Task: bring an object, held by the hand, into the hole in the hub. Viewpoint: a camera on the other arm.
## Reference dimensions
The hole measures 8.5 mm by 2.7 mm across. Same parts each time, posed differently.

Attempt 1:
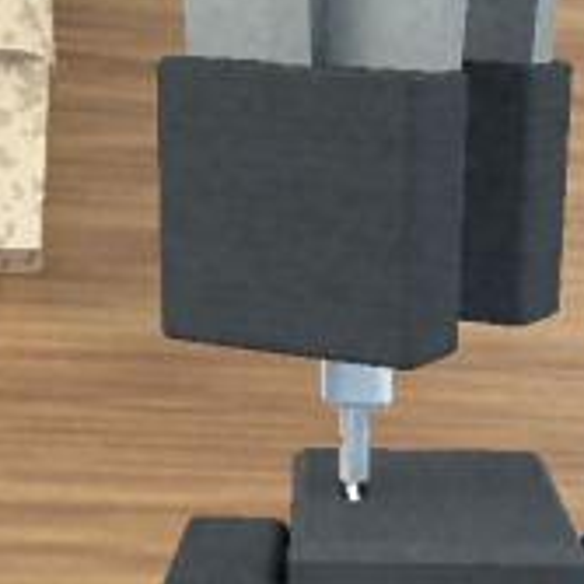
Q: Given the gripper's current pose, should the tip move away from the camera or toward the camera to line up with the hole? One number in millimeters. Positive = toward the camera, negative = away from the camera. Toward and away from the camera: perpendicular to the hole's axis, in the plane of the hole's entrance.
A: 0
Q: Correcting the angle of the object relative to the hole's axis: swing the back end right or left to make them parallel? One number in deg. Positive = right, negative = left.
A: 0
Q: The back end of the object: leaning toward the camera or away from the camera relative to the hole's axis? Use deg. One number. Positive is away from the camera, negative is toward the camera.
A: 0
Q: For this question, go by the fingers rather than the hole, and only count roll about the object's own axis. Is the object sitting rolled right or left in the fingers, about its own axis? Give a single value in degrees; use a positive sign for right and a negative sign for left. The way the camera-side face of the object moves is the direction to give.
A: 29
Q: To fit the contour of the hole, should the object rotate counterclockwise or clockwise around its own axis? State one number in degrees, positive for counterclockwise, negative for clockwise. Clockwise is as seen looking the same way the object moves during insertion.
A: 0
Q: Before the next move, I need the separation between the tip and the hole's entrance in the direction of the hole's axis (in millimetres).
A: 1 mm

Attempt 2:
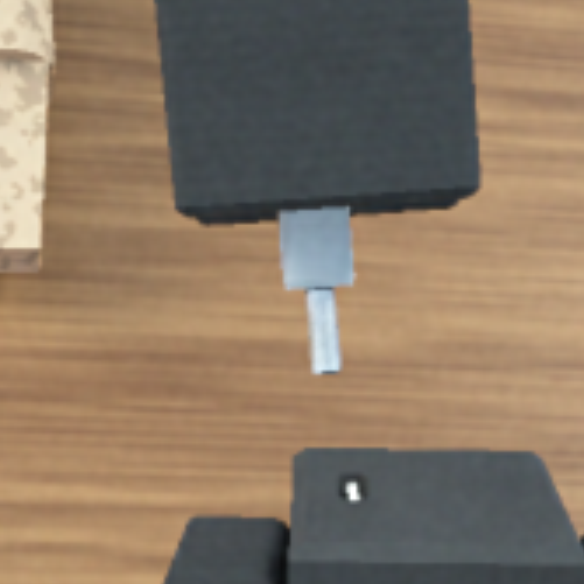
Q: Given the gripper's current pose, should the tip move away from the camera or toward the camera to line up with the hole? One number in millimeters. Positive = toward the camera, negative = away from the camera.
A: -4
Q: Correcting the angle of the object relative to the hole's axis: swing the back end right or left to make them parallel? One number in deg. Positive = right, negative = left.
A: 6
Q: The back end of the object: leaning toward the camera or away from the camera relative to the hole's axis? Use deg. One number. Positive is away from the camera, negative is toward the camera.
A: 9
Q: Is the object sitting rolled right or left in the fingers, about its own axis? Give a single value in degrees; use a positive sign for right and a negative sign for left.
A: 0
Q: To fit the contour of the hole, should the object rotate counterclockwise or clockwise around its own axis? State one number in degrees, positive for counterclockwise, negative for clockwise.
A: 0
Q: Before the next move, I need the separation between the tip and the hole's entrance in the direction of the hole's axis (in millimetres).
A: 11 mm

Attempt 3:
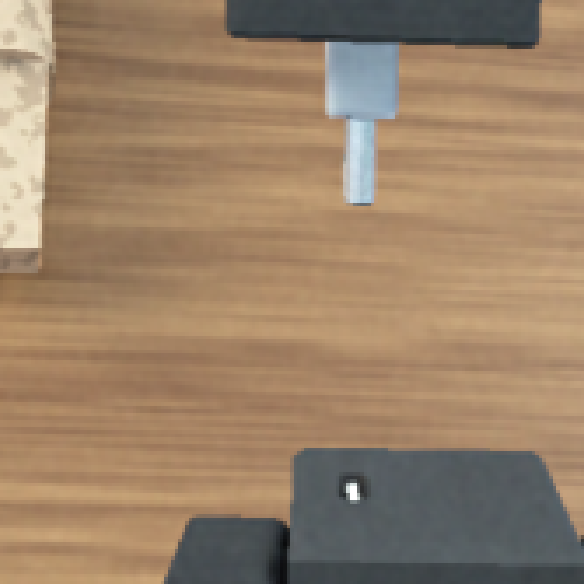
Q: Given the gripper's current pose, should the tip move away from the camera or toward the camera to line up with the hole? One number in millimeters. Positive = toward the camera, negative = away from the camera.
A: 0
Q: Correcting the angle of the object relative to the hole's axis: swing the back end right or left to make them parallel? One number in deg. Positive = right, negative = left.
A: 0
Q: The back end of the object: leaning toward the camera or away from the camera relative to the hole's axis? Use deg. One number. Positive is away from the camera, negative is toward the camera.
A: 0
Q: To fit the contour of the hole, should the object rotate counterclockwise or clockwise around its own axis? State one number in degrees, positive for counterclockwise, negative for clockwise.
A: 0
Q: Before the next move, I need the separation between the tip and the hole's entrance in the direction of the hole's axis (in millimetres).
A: 25 mm

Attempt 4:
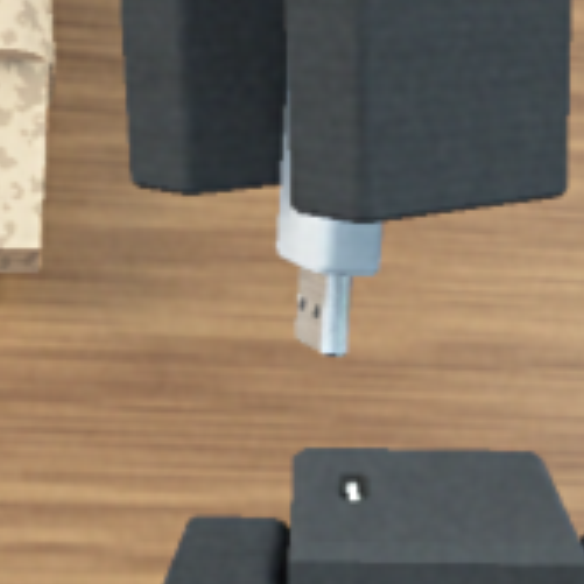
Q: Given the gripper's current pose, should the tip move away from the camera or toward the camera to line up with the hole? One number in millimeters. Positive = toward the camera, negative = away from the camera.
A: 0
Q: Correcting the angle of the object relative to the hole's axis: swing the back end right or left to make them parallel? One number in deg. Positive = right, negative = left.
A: -4
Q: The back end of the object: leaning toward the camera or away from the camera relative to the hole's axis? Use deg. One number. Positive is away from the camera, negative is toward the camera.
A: 1
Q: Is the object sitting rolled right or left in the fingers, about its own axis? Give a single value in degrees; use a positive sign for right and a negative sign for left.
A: -20
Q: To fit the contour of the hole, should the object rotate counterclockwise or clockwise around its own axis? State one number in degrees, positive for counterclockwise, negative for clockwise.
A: -19
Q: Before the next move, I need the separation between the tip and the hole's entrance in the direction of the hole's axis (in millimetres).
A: 12 mm

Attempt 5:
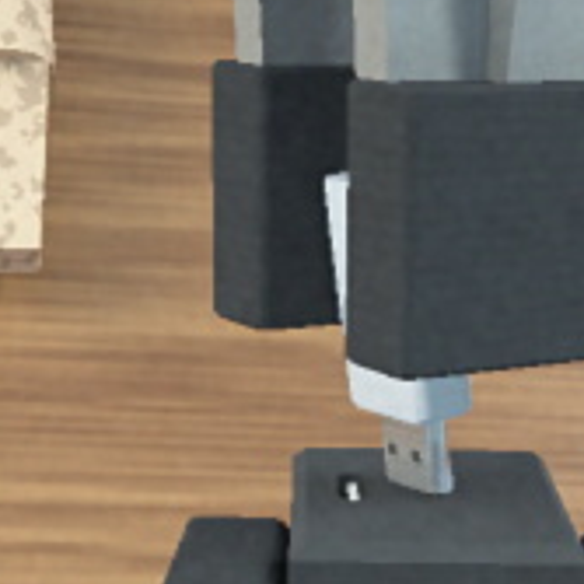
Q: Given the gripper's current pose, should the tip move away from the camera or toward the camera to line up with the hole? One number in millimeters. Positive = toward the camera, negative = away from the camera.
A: -1
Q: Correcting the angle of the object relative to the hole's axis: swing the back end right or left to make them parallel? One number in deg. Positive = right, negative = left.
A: 8
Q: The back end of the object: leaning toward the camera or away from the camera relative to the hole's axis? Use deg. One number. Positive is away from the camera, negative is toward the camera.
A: -2
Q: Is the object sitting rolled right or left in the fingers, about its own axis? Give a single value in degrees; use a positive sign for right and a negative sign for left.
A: 0
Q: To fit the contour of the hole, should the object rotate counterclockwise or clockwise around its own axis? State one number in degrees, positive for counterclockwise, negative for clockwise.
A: -31
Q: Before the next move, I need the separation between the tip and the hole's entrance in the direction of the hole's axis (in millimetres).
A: 0 mm

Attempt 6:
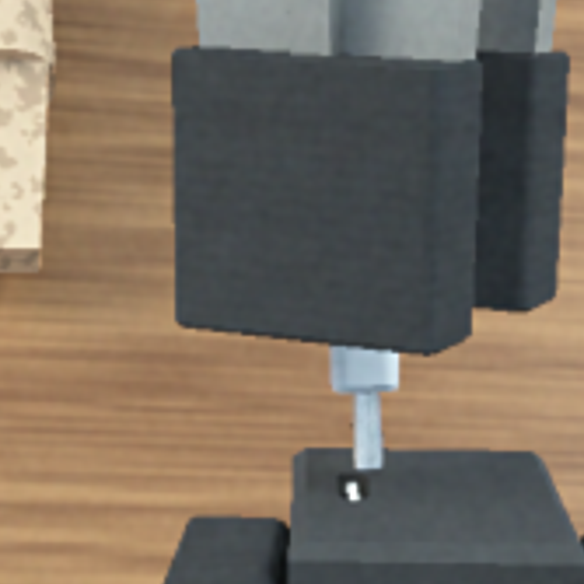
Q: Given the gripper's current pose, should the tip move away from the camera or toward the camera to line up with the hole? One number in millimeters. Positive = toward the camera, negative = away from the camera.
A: 1
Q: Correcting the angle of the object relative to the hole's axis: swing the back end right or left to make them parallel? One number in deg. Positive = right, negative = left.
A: 4
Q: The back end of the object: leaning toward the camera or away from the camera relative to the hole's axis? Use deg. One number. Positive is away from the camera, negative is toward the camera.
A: 5
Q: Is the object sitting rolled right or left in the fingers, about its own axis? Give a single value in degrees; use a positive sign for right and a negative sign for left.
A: 25
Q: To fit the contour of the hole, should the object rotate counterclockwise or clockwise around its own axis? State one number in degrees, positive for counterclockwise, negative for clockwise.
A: 1
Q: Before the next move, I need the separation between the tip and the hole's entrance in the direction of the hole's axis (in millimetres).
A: 2 mm
